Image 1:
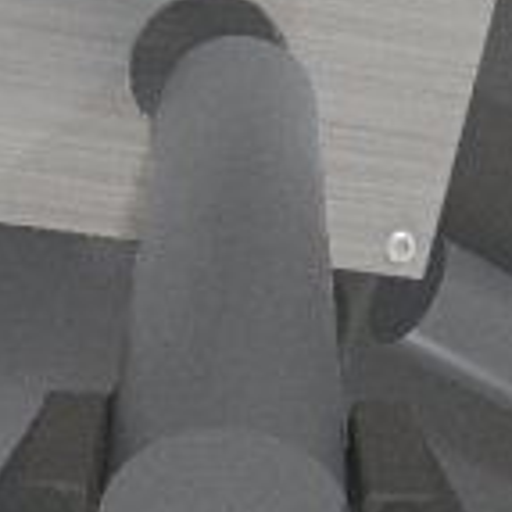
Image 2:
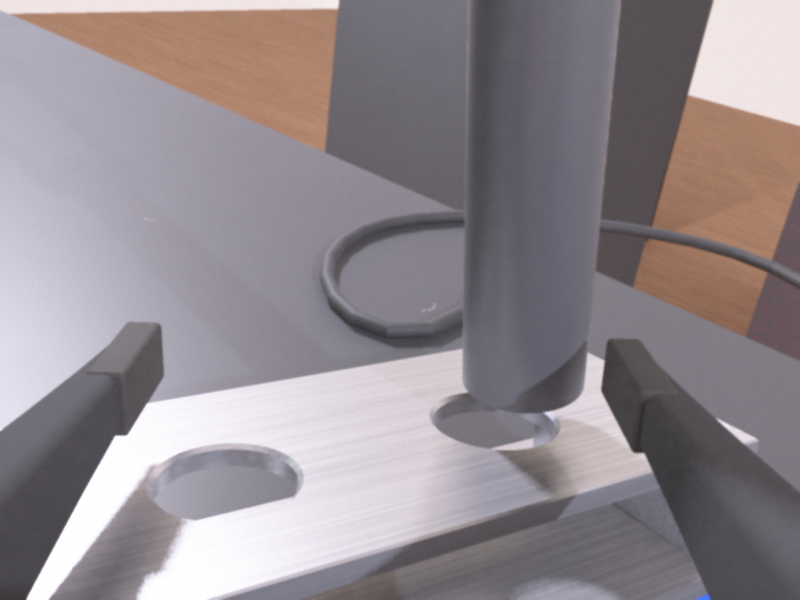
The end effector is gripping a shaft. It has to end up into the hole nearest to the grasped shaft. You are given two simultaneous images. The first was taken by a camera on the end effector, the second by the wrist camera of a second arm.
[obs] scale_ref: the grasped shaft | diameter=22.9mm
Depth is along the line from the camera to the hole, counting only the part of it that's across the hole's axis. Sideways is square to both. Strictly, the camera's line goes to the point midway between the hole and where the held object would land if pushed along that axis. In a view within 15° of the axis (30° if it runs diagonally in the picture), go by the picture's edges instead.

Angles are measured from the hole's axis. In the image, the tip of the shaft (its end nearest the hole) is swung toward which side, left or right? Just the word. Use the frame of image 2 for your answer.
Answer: right
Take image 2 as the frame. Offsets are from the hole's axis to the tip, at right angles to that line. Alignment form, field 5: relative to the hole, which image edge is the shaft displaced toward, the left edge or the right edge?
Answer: Right edge
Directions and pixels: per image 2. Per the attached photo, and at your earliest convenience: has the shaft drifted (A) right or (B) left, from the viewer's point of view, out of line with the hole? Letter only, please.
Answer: A
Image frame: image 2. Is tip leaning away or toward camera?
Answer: away
